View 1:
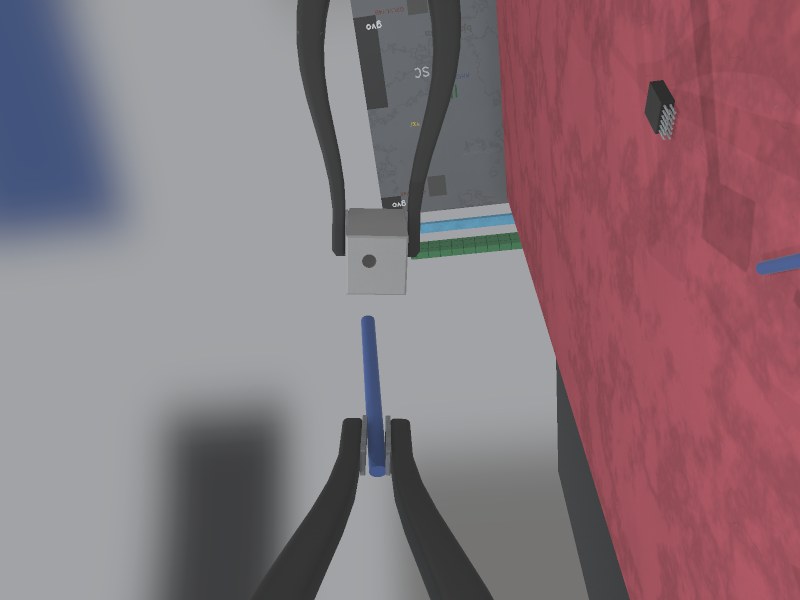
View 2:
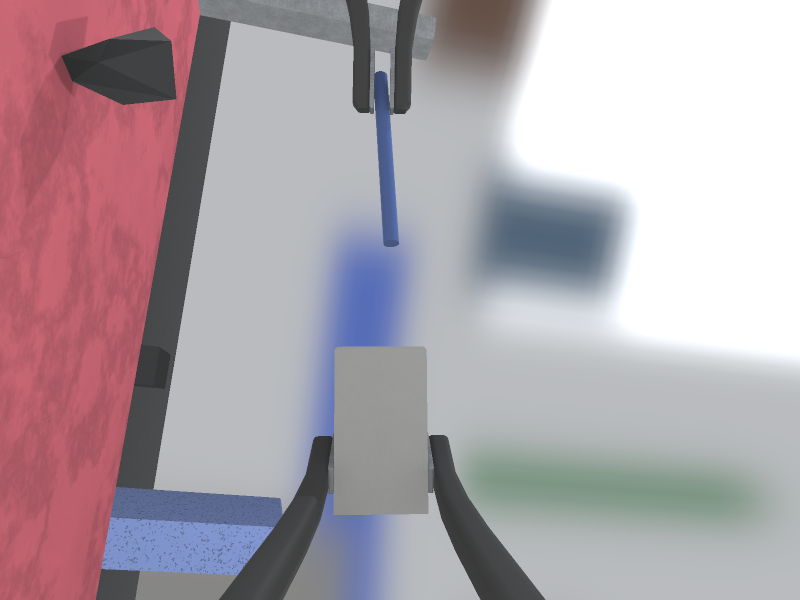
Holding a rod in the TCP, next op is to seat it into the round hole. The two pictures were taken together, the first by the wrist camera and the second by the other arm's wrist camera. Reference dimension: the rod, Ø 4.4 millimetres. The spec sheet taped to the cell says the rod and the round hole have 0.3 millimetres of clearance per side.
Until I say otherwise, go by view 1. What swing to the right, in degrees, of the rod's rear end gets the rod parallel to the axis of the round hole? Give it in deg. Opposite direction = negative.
-3
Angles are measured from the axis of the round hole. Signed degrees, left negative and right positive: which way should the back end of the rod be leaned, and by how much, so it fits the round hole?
-3°
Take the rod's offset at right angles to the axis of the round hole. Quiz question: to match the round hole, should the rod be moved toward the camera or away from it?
Toward it
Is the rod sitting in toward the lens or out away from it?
out
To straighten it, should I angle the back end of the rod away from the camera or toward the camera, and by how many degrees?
Toward the camera, 15 degrees
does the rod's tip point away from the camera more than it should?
no
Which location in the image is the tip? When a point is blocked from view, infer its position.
(367,320)
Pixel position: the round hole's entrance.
(369,261)
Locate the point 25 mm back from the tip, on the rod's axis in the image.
(371,376)
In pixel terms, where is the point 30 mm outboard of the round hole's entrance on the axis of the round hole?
(369,293)
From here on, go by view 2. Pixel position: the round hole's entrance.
(391,347)
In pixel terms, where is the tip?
(391,243)
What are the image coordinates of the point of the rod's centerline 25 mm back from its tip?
(386,166)
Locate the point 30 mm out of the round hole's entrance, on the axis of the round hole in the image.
(390,231)
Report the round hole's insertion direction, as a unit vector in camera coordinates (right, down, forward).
[0.01, 0.99, -0.11]
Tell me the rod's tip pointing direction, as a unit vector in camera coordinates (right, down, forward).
[0.06, 0.93, -0.36]
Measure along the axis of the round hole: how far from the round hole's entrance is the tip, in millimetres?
29 mm
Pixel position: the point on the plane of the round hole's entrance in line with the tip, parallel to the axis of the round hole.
(391,349)
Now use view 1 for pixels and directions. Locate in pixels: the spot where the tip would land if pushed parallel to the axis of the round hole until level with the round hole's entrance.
(368,287)
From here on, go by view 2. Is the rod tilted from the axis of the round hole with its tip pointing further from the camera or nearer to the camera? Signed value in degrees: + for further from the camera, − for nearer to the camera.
-15
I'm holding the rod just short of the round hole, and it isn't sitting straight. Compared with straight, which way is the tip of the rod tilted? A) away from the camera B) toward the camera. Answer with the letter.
B
